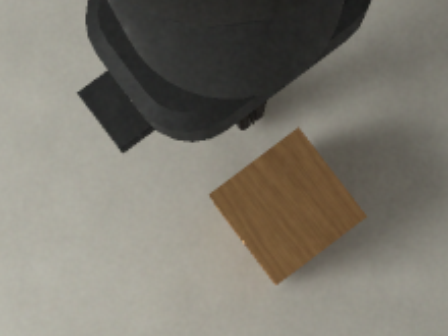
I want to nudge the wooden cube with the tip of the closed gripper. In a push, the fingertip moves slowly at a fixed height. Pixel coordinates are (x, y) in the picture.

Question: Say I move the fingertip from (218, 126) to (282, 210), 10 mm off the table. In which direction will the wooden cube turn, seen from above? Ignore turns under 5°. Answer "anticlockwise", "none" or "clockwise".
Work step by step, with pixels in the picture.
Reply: In the picture, it goes mostly down.
The center of mass is at (286, 211).
The push's line passes through the center of mass.
Pushing down, through the center of mass, slides it with almost no turn.
Answer: none
